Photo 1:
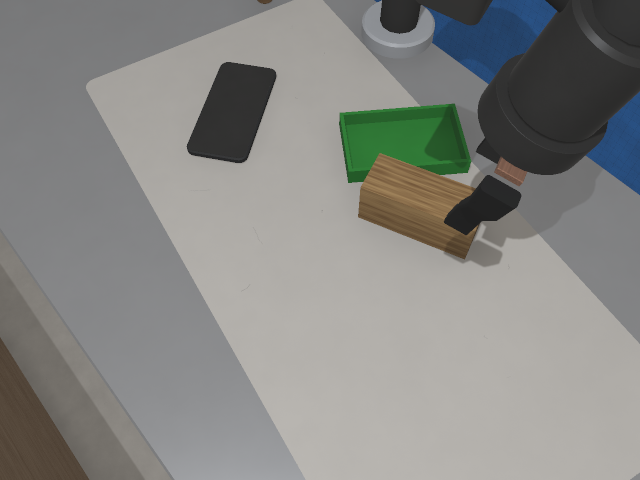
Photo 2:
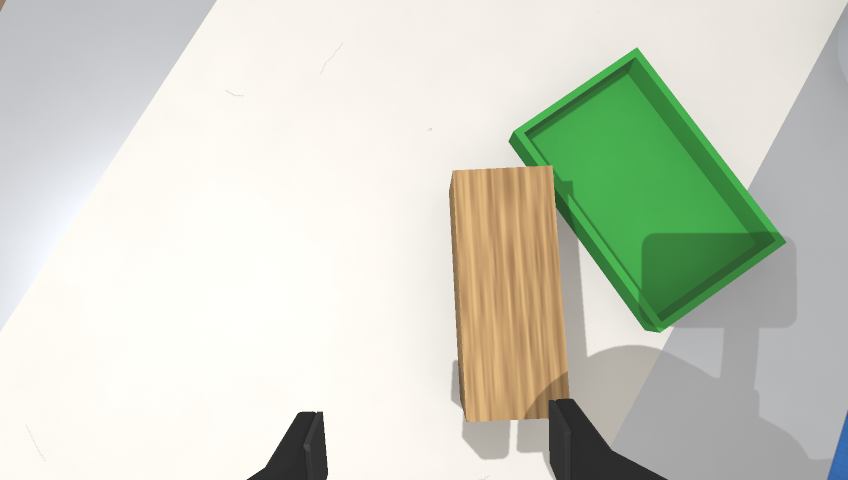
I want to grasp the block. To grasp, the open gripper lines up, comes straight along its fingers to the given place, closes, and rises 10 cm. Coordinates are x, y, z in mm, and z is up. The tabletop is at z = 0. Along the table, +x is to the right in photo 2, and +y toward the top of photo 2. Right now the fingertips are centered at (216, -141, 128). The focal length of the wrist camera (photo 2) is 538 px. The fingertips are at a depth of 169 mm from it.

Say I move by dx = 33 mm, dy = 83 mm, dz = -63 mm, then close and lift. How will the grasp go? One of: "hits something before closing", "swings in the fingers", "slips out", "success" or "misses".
misses

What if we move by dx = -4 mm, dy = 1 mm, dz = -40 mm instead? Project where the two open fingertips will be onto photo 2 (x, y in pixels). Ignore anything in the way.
(335, 412) and (515, 403)

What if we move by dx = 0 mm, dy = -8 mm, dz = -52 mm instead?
(349, 428) and (521, 419)

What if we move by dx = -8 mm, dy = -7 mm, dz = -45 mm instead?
(327, 428) and (503, 419)

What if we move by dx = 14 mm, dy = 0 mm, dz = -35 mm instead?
(380, 417) and (565, 408)

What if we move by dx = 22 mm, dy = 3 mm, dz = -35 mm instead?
(402, 408) and (587, 399)

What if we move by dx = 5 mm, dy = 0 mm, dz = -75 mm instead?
(367, 397) and (522, 389)

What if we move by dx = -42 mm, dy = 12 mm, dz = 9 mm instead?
(180, 407) and (412, 395)

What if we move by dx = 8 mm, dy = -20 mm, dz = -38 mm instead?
(365, 471) and (549, 462)
